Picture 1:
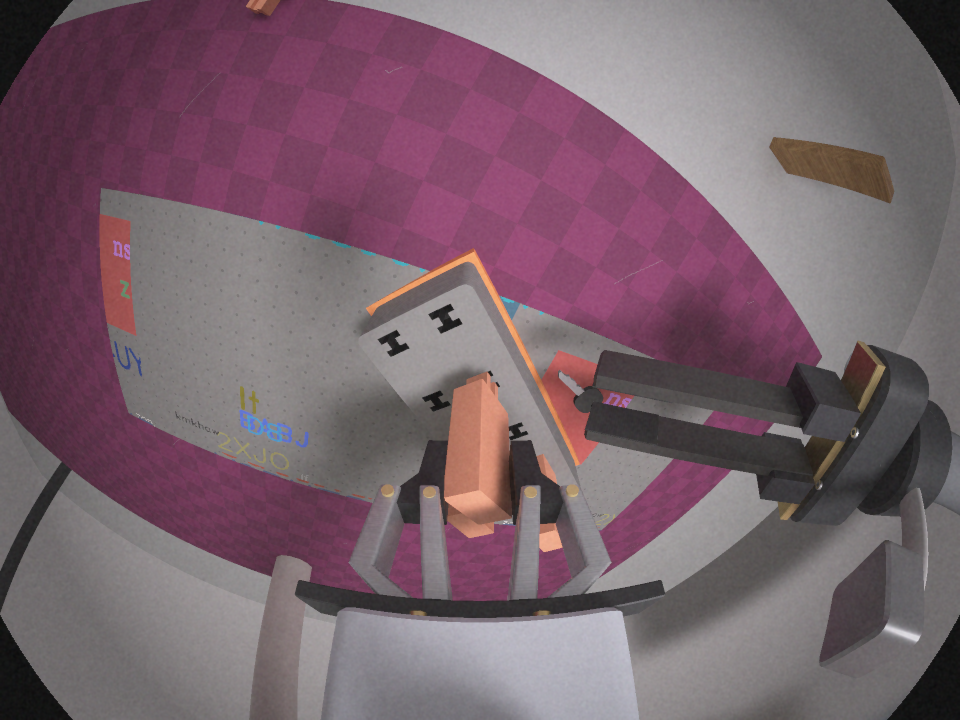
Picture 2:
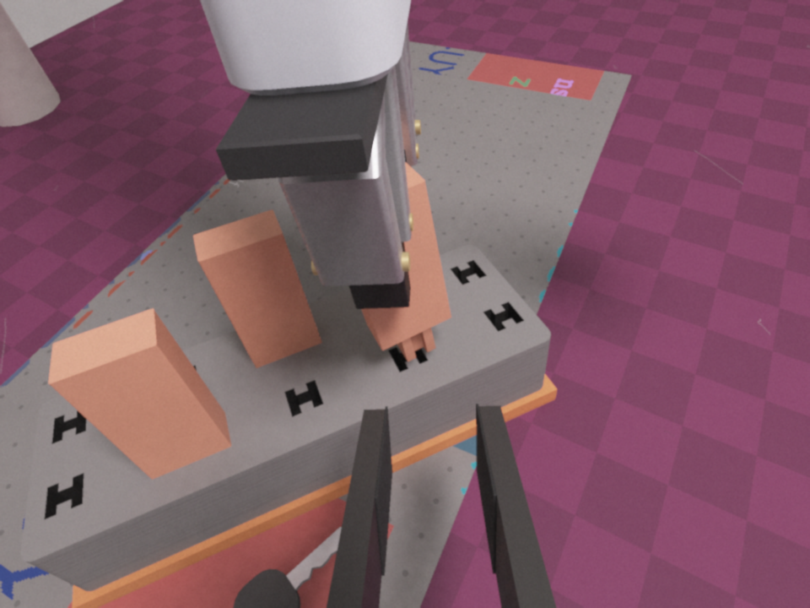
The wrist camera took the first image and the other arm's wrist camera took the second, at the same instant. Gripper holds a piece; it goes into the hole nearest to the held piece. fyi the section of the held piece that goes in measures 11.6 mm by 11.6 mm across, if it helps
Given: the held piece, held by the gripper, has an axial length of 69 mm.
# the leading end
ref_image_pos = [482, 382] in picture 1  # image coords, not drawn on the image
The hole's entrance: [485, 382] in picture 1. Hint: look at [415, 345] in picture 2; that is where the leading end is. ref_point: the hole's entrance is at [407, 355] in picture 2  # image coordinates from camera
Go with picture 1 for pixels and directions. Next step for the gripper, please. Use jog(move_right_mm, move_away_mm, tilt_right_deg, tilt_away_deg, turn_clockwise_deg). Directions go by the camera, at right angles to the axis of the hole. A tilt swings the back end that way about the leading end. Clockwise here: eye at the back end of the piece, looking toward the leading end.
jog(1.4, 3.3, 1, -5, 2)
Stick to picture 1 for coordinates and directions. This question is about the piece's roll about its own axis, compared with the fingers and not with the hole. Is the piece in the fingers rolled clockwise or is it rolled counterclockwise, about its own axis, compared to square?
Counterclockwise
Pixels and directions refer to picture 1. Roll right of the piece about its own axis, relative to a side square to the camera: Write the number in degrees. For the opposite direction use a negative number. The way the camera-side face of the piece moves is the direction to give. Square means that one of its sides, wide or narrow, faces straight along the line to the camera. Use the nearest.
-29
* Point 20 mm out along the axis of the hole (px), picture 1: [485, 408]
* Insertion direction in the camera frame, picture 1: [0.00, -0.57, 0.82]
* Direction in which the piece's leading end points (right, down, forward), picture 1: [0.02, -0.64, 0.77]
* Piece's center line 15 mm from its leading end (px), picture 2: [407, 318]
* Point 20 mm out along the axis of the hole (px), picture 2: [401, 320]
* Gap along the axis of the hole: 3.9 mm
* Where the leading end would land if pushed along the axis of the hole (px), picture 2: [416, 352]
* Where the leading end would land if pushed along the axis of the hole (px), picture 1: [482, 377]
